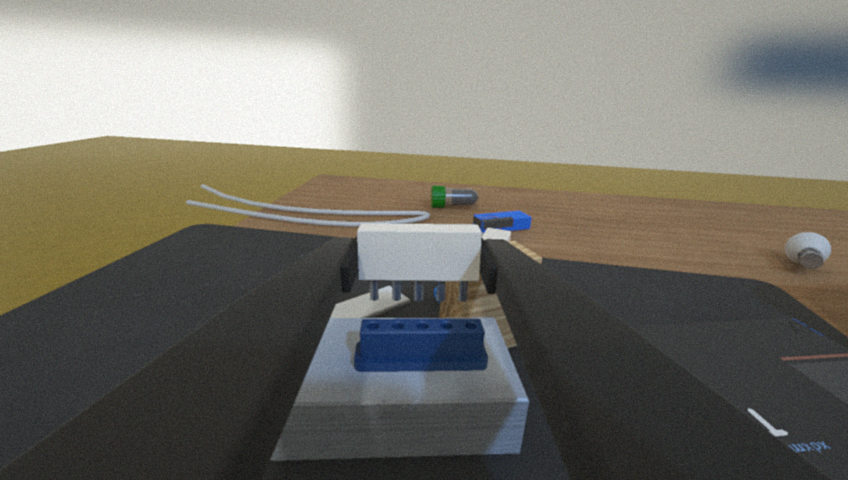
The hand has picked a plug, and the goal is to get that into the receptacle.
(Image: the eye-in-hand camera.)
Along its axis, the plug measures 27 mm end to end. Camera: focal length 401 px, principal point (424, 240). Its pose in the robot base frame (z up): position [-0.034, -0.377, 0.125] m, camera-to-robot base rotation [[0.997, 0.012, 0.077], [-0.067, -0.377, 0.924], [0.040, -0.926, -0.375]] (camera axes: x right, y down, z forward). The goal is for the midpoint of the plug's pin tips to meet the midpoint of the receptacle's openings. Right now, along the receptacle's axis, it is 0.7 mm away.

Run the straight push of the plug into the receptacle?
Not yet. Tilt the plug's upper end 4.3° towards the camera, pivoting on its leading end. Roll it 3.5° counterclockwise, as seen from its upper end. Move the plug 1.6 mm right and 15.1 mm towards the camera. Then push it straight in.
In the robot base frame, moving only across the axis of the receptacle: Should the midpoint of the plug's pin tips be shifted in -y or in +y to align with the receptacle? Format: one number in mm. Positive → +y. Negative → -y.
-15.1
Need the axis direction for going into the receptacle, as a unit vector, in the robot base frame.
[0.00, 0.00, -1.00]
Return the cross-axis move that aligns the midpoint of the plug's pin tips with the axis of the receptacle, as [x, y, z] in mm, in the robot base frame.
[0.4, -15.1, 0.0]
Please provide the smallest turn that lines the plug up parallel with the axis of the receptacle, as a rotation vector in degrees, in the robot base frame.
[4, 1, 0]
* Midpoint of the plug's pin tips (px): (418, 299)
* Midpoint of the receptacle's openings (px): (422, 324)
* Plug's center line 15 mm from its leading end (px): (419, 260)
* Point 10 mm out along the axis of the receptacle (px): (423, 298)
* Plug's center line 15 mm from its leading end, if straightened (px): (420, 261)
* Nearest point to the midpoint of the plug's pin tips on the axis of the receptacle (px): (422, 323)
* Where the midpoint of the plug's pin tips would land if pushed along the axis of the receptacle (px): (418, 300)
